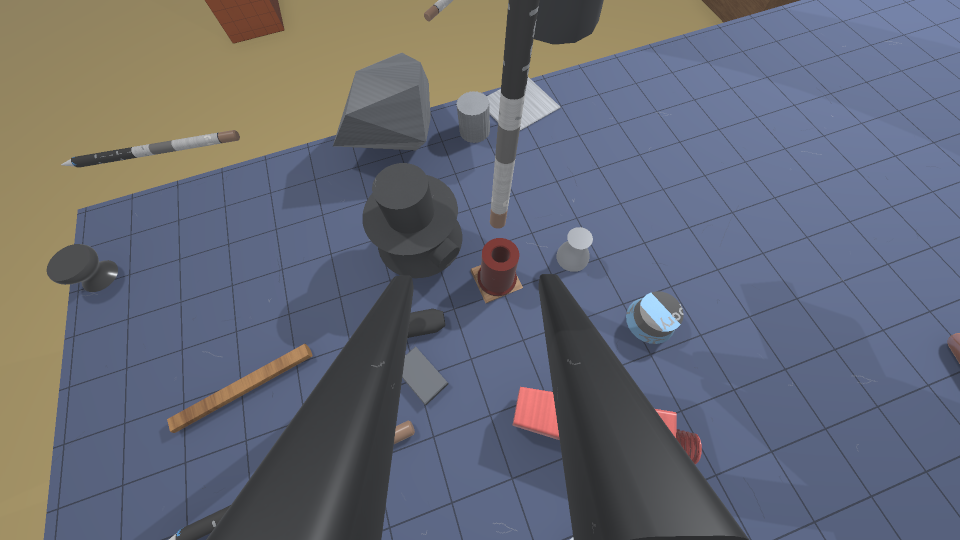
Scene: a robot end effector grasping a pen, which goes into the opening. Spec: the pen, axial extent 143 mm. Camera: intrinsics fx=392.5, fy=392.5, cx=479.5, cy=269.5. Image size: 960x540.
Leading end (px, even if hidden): (497, 222)
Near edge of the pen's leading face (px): (496, 227)
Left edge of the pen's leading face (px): (491, 222)
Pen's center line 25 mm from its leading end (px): (500, 194)
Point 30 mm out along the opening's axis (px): (504, 227)
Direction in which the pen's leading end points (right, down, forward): [-0.03, 0.44, 0.90]
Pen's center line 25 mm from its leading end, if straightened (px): (500, 194)
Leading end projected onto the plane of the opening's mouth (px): (494, 249)
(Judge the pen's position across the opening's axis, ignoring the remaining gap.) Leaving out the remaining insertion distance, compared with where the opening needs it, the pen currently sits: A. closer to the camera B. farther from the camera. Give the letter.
B
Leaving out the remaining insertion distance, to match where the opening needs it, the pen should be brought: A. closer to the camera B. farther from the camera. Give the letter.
A
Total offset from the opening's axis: 4.9 mm
